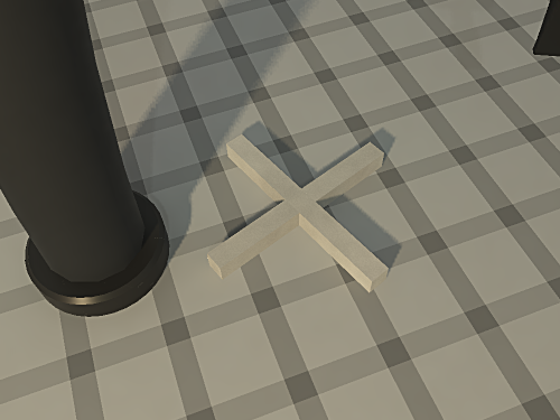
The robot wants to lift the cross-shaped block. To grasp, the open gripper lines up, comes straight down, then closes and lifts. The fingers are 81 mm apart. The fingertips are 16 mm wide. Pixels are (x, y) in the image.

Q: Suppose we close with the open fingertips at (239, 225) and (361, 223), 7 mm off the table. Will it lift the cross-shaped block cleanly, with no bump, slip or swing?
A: Yes.
